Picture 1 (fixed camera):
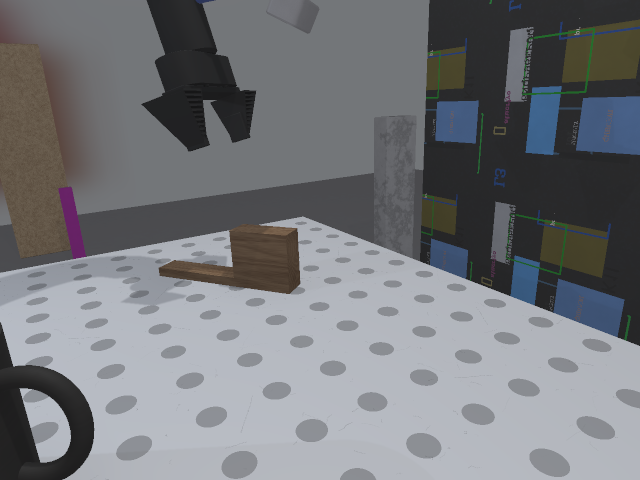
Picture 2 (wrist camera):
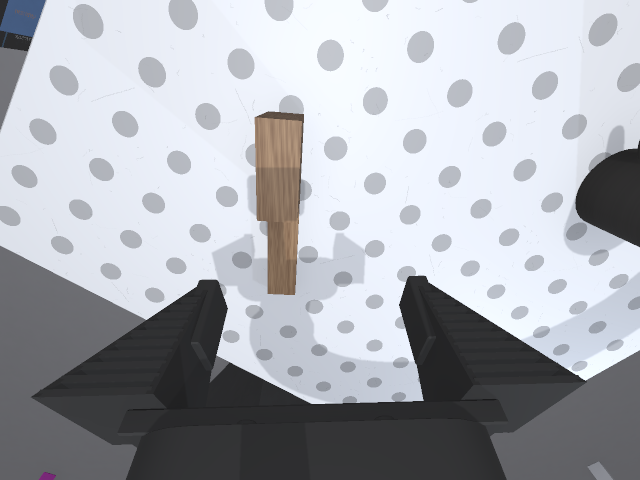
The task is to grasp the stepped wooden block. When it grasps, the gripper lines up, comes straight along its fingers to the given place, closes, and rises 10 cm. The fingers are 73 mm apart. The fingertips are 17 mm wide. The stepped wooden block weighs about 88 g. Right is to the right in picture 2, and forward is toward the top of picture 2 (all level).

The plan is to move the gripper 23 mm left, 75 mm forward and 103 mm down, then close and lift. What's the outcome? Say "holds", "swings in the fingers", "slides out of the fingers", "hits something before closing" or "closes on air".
slides out of the fingers

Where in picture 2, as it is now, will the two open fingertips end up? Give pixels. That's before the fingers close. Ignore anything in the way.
(211, 88) and (332, 87)

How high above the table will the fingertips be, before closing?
51 mm

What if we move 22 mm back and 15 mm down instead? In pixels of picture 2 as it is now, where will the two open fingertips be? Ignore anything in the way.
(238, 310) and (388, 307)

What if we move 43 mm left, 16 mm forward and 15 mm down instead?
(125, 243) and (298, 241)

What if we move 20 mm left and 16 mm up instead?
(155, 324) and (361, 319)

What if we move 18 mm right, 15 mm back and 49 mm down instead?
(281, 262) and (406, 260)

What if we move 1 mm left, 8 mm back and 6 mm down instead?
(228, 300) and (394, 297)

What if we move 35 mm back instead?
(235, 355) and (392, 351)

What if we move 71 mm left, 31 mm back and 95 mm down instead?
(167, 250) and (266, 248)

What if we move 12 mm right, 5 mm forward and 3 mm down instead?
(253, 279) and (431, 276)
